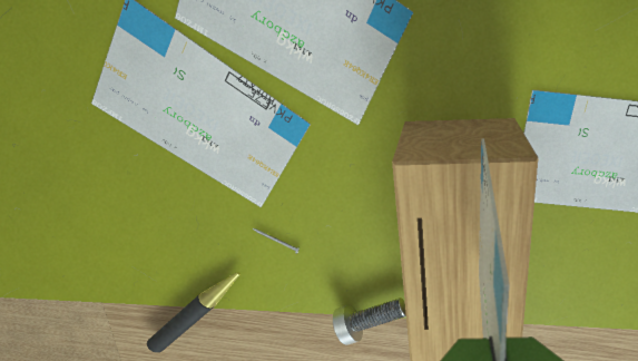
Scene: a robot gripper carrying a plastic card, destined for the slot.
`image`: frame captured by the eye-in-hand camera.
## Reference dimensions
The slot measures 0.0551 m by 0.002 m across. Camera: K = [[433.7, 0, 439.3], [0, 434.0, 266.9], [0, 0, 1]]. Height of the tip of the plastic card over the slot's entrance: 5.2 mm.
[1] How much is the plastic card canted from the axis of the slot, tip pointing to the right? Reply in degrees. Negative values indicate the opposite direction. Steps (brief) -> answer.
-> Tip at (481, 212)
50 mm back along its center line: (489, 292)
If it were straight, that would be at (494, 290)
The difference has a component of 5.6 px to the left
At about 3.73 px/mm, that's 5.6 / 3.73 = 1.5 mm
Its tail end leans asin(1.5 / 50) = 2° that way, so its tip points to the right
Answer: 2

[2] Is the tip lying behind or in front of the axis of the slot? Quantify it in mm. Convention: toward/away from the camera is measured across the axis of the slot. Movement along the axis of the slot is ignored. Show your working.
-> Tip at (481, 212), slot at (423, 278)
Gap along the axis ≈ 5.2 mm
Pushed straight in, it lands at (480, 207)
Its miss has a component of 69.4 px toward the viewer
Scale that way ≈ 2.22 px/mm
Offset = 69.4 / 2.22 = 31.3 mm
Answer: in front, 31.3 mm

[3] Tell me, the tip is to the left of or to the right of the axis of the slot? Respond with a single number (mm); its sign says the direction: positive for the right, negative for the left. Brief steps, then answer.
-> Tip at (481, 212), slot at (423, 278)
Gap along the axis ≈ 5.2 mm
Pushed straight in, it lands at (480, 207)
Its miss has a component of 58.6 px to the right
Scale that way ≈ 2.52 px/mm
Offset = 58.6 / 2.52 = 23.3 mm
Answer: 23.3

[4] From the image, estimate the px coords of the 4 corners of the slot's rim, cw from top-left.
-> (417, 218), (422, 218), (428, 329), (424, 329)

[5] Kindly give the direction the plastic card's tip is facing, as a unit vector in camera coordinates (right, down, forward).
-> [0.04, -0.53, 0.85]

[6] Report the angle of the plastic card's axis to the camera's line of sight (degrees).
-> 25 deg

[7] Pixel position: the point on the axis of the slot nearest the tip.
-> (422, 285)
